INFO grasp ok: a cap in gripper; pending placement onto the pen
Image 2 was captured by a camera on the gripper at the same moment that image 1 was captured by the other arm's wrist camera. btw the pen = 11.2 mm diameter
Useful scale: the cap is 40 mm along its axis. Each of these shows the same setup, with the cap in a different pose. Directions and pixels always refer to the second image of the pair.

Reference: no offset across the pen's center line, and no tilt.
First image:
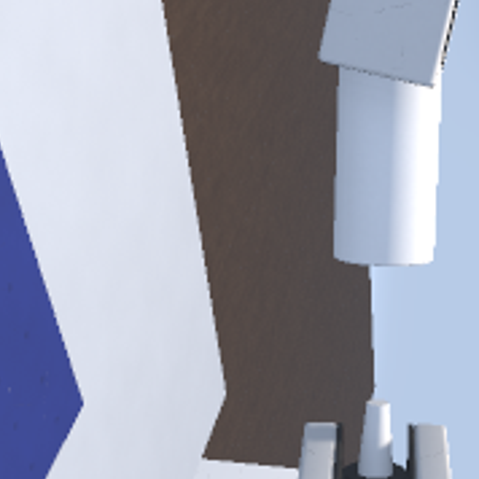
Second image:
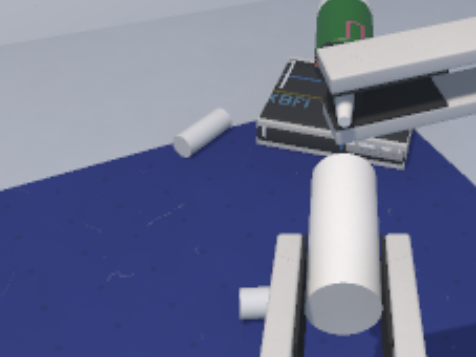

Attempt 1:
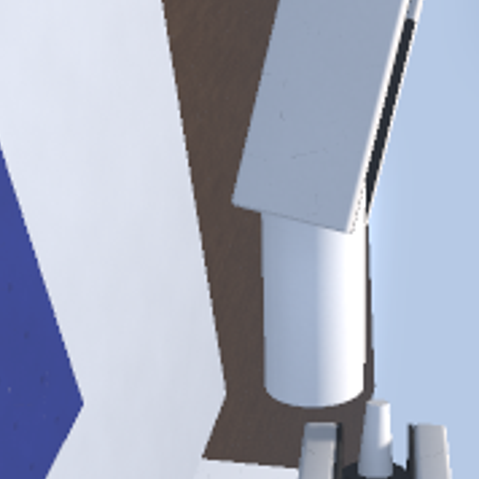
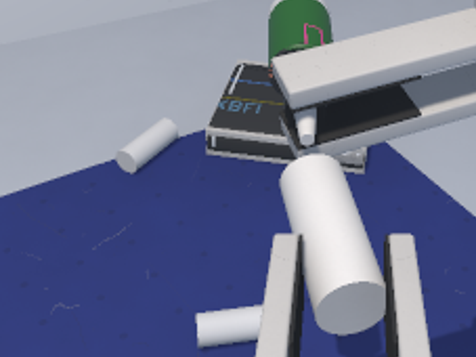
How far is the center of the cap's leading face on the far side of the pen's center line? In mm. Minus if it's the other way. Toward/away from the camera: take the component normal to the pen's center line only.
10
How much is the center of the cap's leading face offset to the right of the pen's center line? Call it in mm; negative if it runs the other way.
0
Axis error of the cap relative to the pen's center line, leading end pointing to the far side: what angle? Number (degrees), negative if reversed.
-1
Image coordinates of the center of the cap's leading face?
(311, 178)
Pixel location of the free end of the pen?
(307, 139)
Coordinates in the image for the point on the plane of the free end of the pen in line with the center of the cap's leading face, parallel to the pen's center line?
(311, 172)
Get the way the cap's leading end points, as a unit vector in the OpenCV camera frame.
[-0.25, -0.58, 0.77]
